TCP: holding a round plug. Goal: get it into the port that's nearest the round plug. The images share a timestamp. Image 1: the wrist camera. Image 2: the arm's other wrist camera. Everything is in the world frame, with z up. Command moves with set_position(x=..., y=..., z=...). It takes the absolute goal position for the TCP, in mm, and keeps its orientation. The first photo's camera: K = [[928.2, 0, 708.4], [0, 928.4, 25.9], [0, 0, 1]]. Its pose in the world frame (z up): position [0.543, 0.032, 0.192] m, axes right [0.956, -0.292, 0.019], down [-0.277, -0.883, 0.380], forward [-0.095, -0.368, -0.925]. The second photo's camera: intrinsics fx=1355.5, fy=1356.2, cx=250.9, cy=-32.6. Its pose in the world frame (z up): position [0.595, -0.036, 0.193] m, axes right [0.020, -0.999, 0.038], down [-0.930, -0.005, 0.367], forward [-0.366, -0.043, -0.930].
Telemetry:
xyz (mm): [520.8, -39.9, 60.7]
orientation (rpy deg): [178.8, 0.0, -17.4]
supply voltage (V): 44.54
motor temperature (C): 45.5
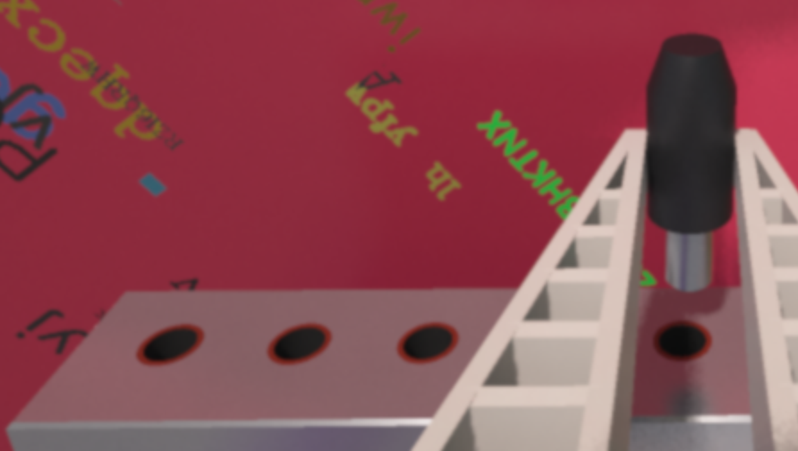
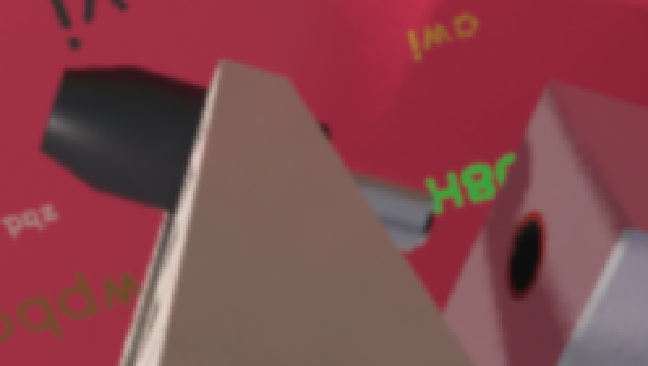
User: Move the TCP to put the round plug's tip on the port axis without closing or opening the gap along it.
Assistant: set_position(x=519.6, y=-39.5, z=60.3)
